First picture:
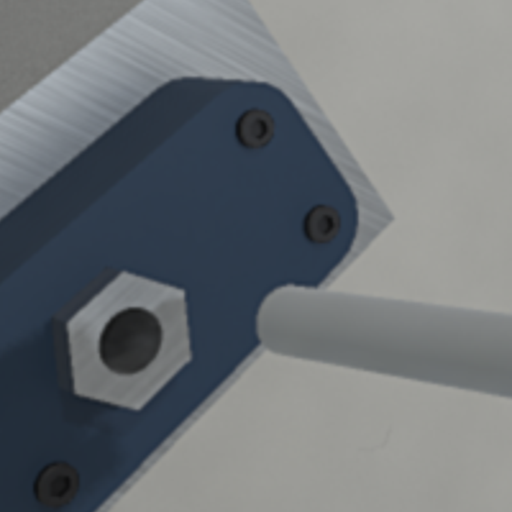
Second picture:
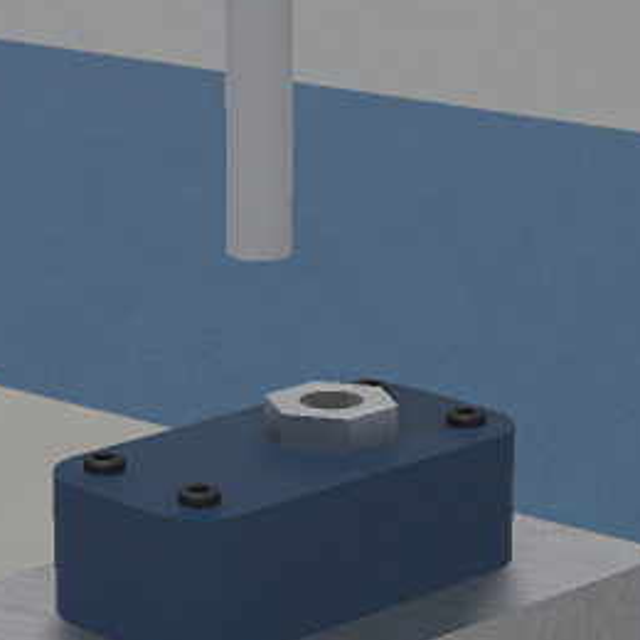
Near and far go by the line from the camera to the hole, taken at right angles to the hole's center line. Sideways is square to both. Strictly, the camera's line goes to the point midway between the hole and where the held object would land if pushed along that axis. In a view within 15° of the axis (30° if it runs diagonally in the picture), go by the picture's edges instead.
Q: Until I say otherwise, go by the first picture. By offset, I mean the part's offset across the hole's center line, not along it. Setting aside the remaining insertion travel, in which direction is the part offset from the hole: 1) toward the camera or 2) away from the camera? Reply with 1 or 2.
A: 2

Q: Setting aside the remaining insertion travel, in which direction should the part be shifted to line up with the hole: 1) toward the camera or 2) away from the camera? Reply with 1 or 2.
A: 1

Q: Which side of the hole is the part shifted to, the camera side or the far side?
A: The far side, 5.8 mm.

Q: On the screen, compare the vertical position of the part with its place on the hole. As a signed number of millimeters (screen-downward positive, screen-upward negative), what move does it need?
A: +6.1 mm

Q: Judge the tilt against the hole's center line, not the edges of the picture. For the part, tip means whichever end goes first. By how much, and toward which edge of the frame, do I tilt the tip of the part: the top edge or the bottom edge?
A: 3° toward the top edge

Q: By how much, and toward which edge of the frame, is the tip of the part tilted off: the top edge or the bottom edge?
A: 3° toward the bottom edge

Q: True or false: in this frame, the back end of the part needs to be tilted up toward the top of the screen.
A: False
